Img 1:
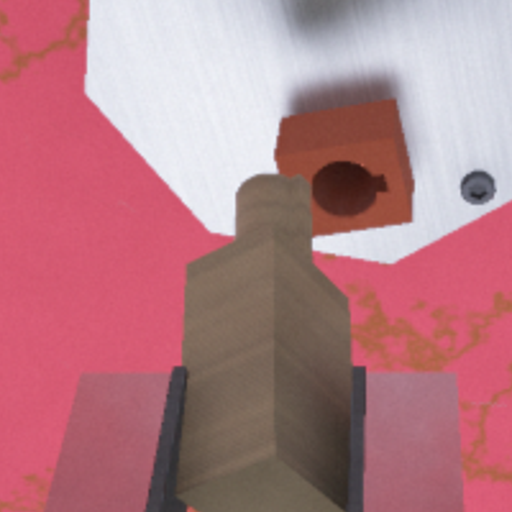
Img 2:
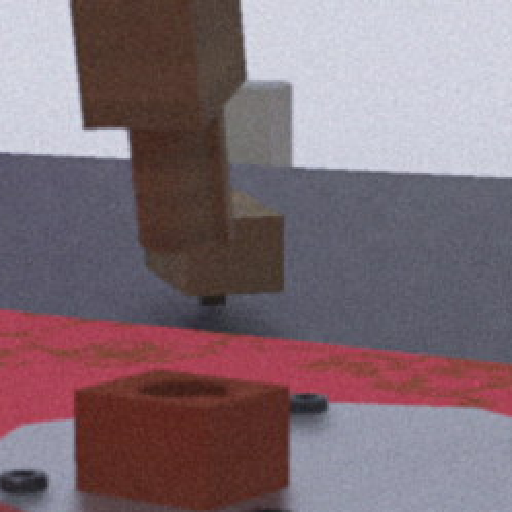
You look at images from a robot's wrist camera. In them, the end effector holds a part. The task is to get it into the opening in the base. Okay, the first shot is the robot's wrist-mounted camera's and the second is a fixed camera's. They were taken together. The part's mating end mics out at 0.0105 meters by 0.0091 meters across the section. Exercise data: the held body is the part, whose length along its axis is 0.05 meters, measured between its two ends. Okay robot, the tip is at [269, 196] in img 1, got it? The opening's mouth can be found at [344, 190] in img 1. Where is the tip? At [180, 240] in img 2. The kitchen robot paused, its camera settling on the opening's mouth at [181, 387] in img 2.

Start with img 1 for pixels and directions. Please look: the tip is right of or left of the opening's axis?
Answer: Left
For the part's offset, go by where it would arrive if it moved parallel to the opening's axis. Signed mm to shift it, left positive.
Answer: -10.3 mm
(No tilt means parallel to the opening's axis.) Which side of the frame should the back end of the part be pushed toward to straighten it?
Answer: Left
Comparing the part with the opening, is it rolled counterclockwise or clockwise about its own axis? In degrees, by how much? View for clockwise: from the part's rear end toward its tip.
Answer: 20 deg counterclockwise
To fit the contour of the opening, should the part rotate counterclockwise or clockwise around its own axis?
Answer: Clockwise
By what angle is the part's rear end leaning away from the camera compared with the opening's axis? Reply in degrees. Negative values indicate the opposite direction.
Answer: 10
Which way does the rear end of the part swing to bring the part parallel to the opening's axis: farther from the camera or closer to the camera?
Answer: Closer
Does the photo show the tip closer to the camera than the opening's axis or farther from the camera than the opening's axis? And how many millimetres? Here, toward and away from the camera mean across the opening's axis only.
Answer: 6.4 mm closer
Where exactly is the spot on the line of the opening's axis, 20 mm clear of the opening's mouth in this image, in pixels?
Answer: [335, 271]
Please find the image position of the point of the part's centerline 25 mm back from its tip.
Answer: [269, 337]
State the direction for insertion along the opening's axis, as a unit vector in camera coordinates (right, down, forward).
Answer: [0.03, -0.67, 0.74]
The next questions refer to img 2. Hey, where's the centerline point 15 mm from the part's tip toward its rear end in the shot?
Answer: [167, 109]
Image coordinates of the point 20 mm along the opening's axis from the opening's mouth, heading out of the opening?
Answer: [179, 202]
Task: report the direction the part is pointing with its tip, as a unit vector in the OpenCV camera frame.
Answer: [0.13, 0.91, 0.40]
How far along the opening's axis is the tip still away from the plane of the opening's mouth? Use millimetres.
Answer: 14.2 mm
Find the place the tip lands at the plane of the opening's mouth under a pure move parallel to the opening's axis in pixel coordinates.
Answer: [180, 367]
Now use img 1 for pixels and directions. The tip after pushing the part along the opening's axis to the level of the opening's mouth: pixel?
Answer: [278, 141]
